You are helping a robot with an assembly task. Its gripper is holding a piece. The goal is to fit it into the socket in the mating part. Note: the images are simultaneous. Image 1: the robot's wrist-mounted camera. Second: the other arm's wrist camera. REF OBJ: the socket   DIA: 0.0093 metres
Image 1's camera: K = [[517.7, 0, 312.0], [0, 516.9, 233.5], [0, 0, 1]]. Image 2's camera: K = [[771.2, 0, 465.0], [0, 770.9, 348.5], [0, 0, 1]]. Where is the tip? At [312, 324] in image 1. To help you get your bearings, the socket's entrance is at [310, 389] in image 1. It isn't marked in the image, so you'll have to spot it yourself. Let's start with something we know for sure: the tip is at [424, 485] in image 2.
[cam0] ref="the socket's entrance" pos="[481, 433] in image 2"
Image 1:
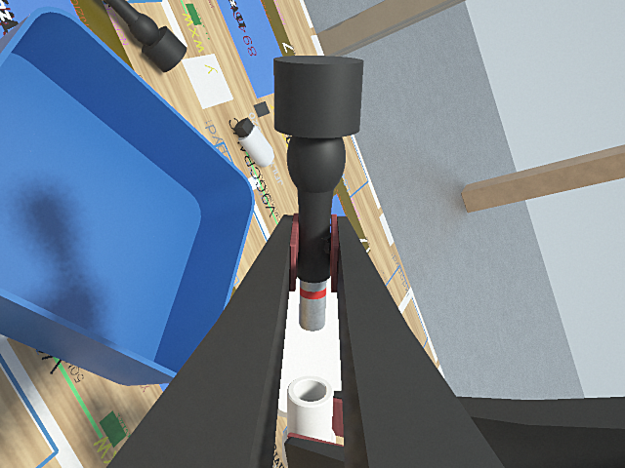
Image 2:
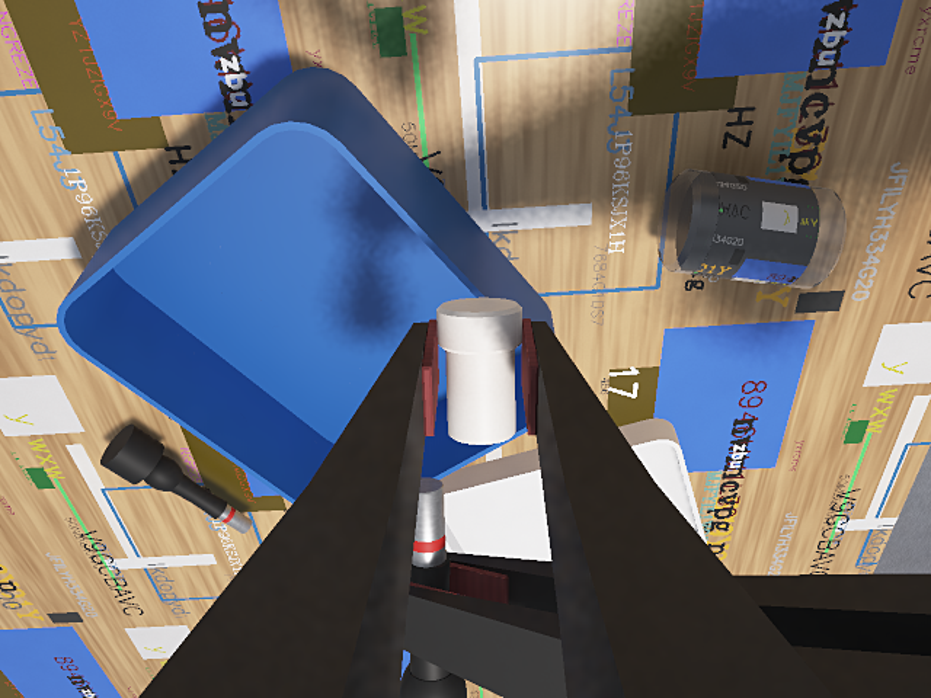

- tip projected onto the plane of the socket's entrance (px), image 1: [311, 360]
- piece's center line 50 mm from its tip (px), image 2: [432, 685]
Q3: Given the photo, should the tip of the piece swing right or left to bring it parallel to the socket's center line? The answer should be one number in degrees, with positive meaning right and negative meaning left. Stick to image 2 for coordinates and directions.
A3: 0
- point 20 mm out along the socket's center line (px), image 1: [311, 333]
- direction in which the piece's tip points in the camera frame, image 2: [-0.02, -0.97, -0.24]
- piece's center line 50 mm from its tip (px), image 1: [315, 167]
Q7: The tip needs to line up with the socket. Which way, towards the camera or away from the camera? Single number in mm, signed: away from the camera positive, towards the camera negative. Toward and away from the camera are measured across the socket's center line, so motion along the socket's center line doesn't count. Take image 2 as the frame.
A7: -6
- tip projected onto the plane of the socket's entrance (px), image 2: [422, 424]
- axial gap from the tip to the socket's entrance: 14 mm
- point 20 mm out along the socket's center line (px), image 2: [483, 523]
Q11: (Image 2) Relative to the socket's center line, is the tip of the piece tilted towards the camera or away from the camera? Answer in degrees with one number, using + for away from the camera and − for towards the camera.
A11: 0
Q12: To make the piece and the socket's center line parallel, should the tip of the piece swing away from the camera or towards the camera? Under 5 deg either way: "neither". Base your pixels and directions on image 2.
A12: neither
